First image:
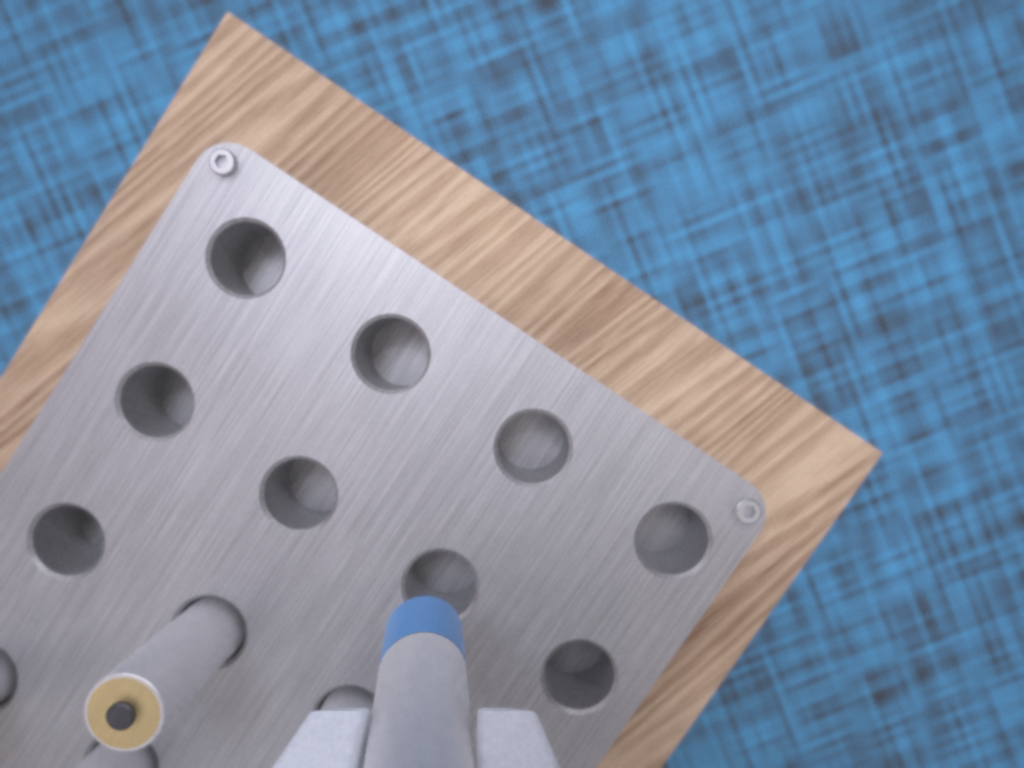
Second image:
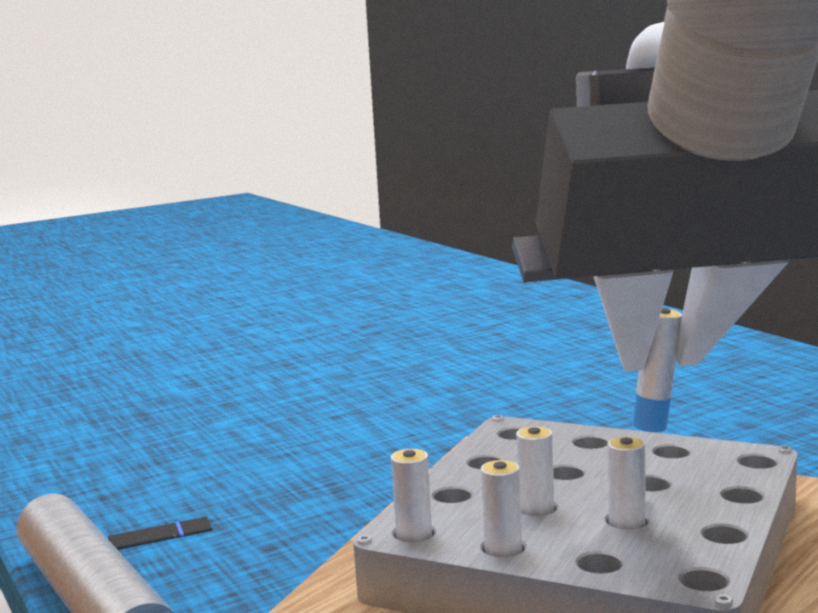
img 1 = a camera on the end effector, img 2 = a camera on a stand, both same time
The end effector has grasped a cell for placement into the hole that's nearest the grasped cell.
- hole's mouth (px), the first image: [440, 586]
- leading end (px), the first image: [424, 632]
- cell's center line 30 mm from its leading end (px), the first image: [420, 732]
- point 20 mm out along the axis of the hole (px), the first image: [428, 624]
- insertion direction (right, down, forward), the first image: [0.00, -0.06, 1.00]
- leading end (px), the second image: [649, 426]
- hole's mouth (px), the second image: [650, 482]
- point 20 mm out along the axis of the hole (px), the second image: [650, 438]
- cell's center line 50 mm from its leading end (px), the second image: [664, 312]
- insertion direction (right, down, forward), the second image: [0.06, 0.97, 0.25]
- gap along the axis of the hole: 25.1 mm
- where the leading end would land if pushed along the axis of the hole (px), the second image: [649, 482]
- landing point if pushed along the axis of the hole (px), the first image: [439, 583]
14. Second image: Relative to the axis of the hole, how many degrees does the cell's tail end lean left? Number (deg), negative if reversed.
-7
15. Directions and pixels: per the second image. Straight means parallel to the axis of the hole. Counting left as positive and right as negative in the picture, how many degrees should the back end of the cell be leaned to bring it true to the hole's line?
7°
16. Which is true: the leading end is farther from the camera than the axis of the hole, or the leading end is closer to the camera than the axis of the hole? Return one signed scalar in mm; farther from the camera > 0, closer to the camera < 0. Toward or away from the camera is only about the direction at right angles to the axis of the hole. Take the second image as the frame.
0.7
